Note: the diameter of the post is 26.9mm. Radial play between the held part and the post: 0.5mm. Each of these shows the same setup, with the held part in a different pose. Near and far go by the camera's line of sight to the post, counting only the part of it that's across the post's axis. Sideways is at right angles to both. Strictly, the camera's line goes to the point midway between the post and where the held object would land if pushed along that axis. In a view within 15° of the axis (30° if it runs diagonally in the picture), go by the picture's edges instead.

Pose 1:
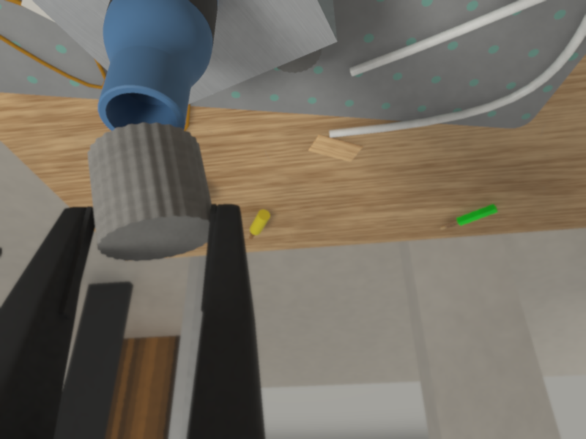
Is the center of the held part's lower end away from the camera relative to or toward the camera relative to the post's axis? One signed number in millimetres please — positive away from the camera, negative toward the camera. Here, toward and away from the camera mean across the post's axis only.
-2.3
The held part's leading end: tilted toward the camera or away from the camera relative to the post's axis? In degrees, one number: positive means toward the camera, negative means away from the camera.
4

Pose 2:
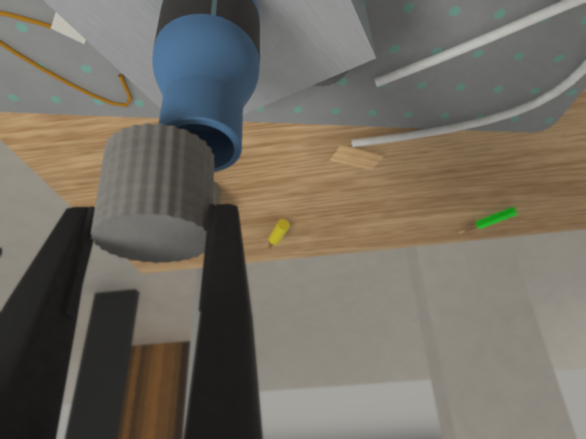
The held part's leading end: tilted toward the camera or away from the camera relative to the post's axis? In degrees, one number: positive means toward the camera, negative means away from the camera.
3

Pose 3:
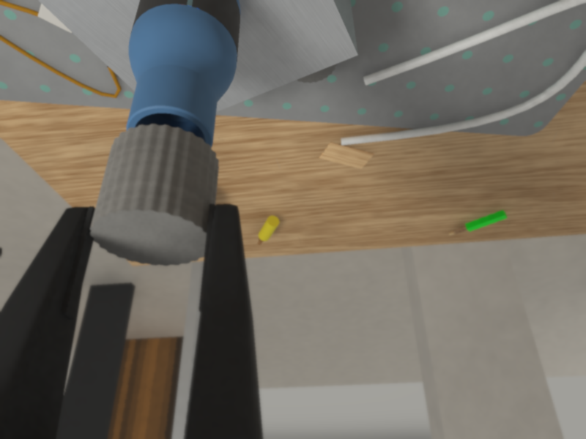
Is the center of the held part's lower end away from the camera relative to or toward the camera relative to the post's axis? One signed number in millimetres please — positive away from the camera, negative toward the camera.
0.0
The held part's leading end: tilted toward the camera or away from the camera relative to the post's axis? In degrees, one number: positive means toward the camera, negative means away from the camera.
0

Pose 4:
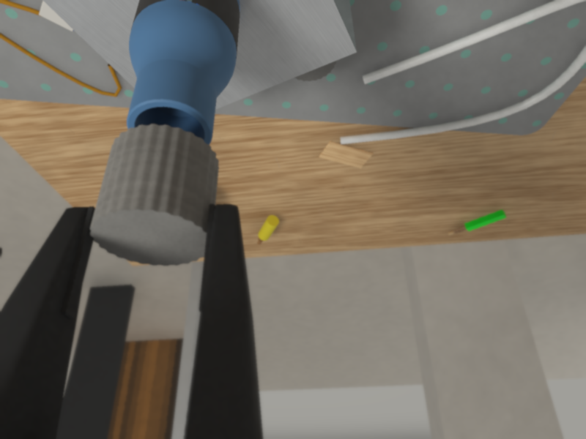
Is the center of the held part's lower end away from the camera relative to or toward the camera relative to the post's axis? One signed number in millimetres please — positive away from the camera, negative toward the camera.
0.1
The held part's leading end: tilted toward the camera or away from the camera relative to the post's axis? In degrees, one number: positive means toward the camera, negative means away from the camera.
0

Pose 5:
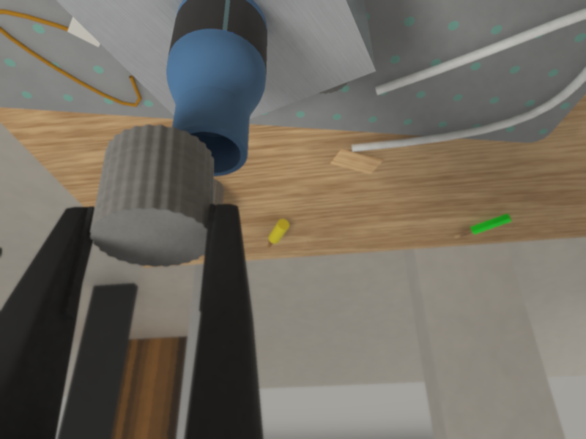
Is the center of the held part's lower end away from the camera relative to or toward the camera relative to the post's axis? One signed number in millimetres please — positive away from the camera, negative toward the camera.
-7.2
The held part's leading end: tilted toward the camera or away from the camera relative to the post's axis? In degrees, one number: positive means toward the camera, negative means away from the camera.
-2

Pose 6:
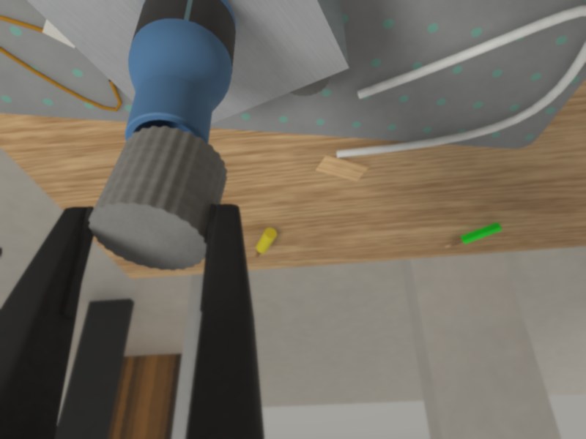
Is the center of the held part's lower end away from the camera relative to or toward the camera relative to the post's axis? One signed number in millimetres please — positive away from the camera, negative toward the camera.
-5.1
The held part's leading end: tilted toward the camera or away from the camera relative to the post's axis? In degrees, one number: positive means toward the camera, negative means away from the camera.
-1
